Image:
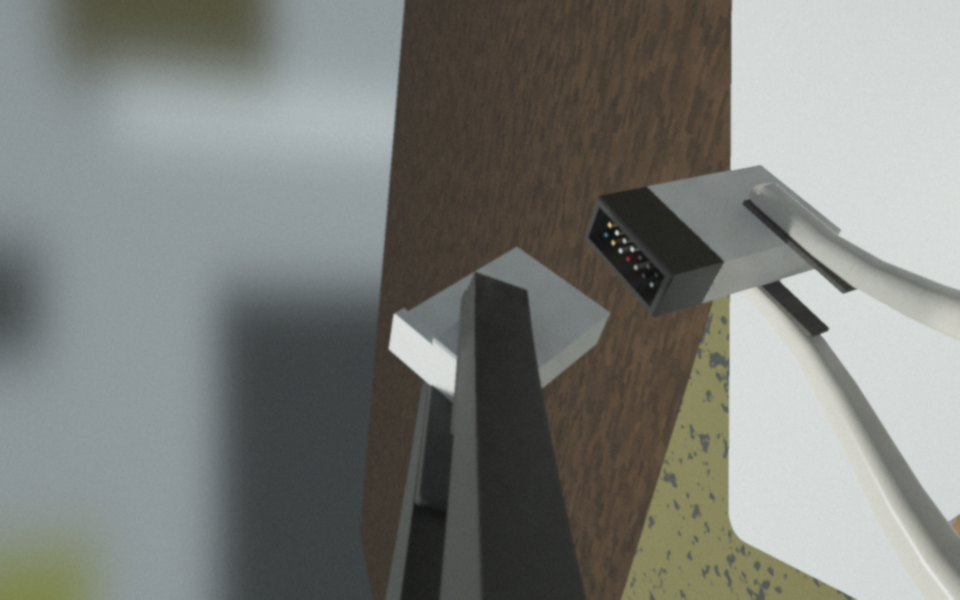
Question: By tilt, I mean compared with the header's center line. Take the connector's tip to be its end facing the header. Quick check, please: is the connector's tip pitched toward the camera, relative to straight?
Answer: No
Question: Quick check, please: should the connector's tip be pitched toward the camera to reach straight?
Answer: Yes
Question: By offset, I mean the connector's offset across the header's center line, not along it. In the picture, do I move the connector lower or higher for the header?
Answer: Move it higher in the picture.
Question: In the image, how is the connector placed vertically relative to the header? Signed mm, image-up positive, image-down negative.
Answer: -4 mm
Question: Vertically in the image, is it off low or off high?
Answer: Low
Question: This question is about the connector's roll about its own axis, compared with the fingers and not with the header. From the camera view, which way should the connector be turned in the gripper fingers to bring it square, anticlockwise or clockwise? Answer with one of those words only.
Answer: clockwise
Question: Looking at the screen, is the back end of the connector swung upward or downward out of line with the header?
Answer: downward
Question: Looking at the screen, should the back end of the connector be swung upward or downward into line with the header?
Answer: upward
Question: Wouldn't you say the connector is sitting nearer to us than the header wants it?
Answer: Yes
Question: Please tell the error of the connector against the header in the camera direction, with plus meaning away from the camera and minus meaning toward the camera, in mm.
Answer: -3 mm
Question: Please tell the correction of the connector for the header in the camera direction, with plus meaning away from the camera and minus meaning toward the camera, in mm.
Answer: +3 mm
